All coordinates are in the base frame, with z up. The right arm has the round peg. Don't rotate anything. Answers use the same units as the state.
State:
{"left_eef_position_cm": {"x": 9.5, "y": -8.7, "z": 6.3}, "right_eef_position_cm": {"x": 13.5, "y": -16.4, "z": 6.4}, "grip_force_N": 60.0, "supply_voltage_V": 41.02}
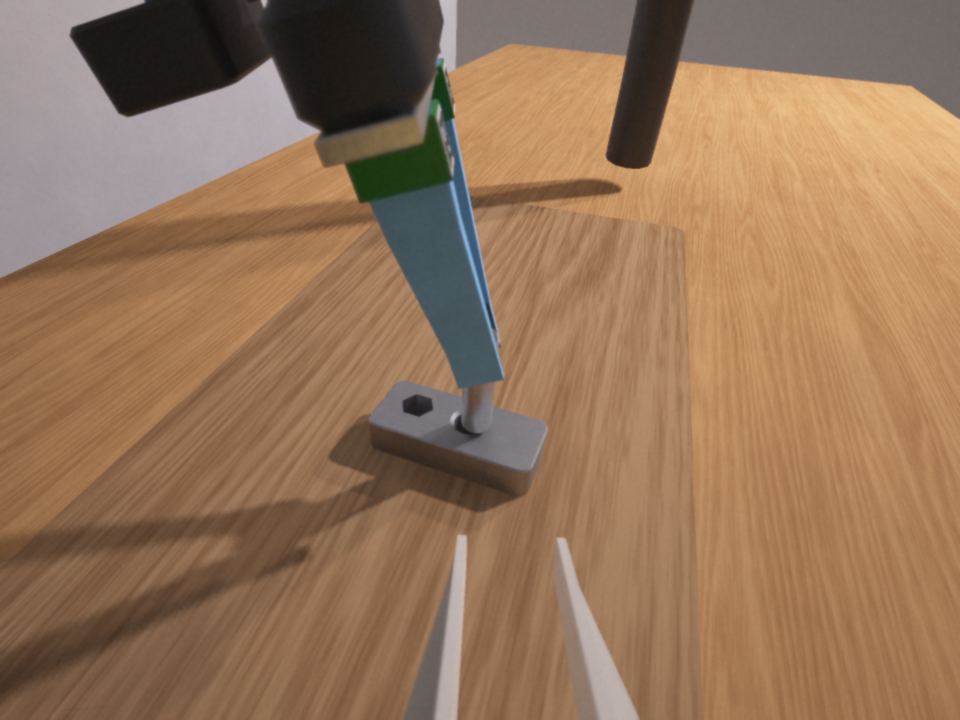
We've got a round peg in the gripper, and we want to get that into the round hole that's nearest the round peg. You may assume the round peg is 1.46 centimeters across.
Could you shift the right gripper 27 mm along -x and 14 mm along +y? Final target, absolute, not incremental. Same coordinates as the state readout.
{"x": 10.8, "y": -15.0, "z": 6.4}

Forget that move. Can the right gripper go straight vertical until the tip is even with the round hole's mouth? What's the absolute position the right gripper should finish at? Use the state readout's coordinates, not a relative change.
{"x": 13.5, "y": -16.4, "z": 6.1}
